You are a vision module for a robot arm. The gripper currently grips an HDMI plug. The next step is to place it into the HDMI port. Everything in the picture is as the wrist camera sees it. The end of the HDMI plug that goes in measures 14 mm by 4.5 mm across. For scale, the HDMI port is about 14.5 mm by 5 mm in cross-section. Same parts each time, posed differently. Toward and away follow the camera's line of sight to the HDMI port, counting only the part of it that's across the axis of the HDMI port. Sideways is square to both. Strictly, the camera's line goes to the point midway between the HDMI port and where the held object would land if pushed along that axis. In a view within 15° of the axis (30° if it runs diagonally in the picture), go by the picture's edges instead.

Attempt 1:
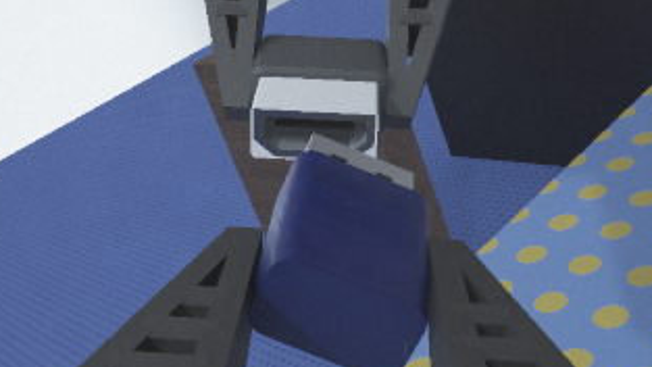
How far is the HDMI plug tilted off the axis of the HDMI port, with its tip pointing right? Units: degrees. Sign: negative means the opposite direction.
3

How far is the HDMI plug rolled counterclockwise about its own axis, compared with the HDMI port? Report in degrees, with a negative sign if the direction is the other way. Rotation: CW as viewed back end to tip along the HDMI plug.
-20

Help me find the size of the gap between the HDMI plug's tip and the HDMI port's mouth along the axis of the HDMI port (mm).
7.8 mm

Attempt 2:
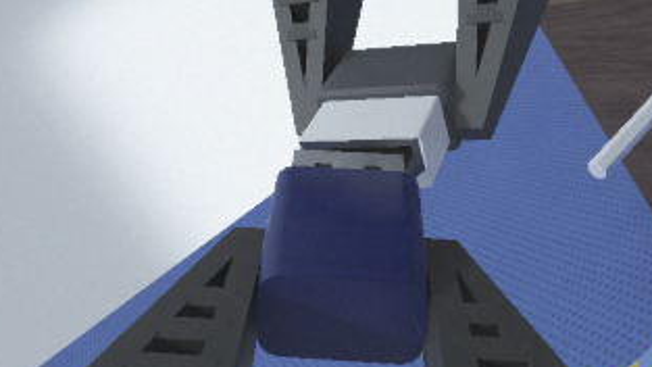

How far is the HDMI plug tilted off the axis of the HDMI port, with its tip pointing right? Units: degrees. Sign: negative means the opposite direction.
-13

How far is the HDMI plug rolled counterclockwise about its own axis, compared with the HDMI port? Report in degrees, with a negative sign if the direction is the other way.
-16

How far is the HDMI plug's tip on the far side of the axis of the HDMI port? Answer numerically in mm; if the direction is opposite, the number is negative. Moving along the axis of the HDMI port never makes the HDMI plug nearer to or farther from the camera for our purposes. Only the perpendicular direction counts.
-0.3

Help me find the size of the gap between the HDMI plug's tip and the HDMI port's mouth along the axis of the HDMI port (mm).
2.4 mm

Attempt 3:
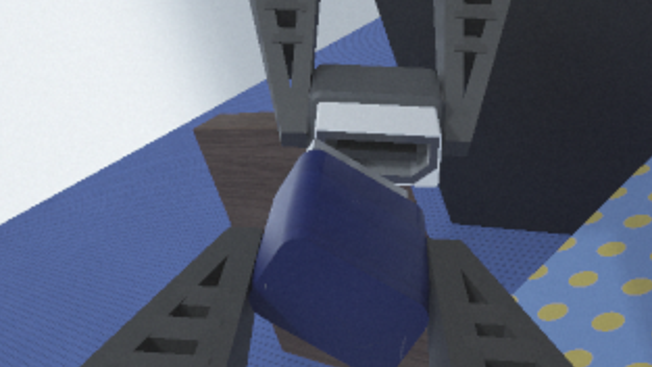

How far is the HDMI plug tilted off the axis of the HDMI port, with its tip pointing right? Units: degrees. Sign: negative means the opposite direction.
2

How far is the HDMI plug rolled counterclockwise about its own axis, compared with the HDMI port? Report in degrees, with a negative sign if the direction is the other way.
-28

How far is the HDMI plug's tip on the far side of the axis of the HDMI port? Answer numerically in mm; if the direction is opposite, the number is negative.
-0.4

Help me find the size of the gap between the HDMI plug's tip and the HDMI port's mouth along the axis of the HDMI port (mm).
6.9 mm
